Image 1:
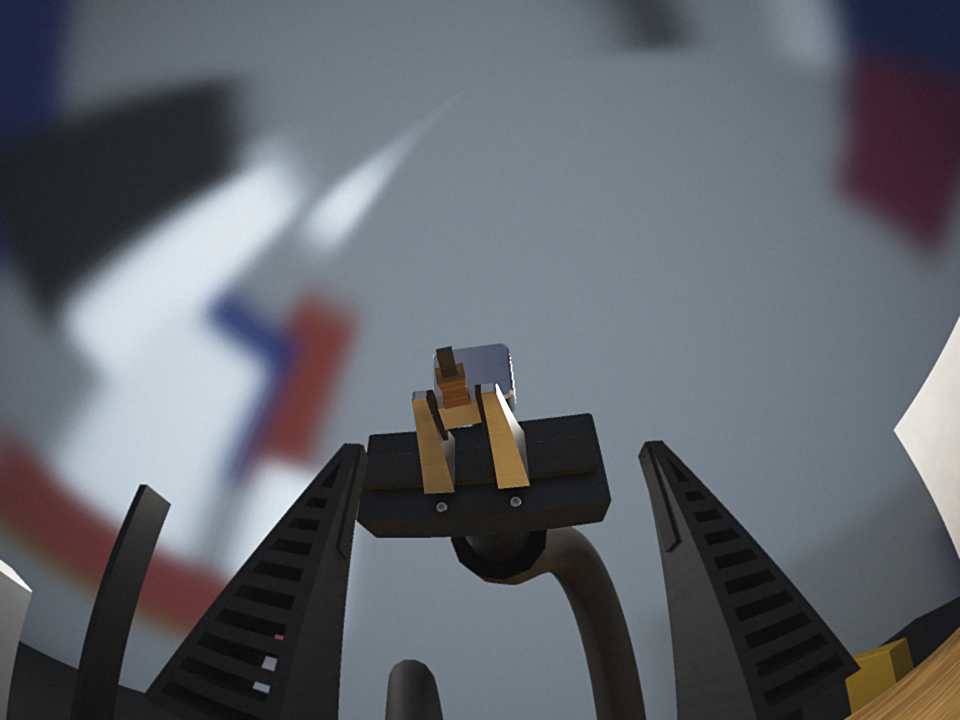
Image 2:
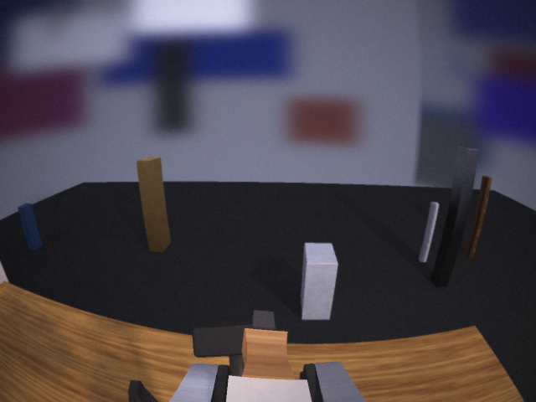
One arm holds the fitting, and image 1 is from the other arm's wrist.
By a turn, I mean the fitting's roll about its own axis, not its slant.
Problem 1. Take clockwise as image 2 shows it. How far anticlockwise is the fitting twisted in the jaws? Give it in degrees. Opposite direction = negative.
-8
